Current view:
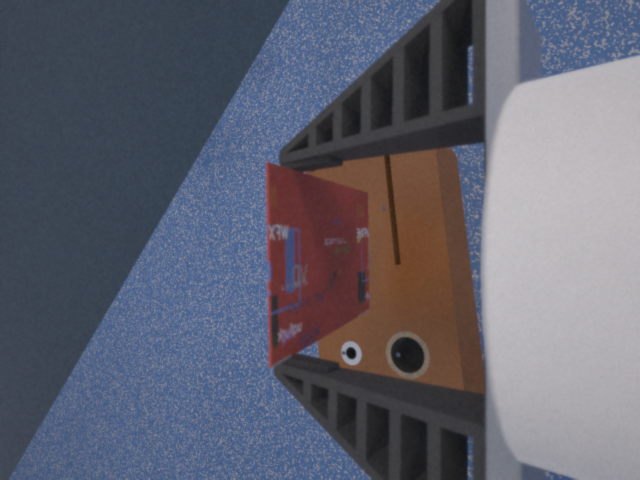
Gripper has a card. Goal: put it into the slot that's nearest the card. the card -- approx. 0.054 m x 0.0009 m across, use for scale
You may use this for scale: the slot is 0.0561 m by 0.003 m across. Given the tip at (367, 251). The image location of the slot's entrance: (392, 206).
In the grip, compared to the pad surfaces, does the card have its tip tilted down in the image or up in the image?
Up
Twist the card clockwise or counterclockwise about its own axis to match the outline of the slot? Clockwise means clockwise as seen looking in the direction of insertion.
Counterclockwise
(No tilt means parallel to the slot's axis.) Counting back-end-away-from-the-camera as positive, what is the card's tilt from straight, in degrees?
-11 degrees
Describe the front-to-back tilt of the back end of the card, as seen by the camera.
Leaning toward the camera
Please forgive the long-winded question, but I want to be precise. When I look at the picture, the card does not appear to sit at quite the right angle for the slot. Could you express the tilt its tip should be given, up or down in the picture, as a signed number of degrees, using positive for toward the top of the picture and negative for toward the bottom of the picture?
-2°
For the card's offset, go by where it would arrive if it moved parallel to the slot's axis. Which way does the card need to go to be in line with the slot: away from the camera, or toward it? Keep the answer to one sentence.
It needs to go toward the camera.
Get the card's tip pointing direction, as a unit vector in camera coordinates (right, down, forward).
[0.41, -0.02, 0.91]
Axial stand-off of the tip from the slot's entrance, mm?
12 mm
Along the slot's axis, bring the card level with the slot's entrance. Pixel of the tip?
(379, 252)
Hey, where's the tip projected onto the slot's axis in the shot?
(380, 203)
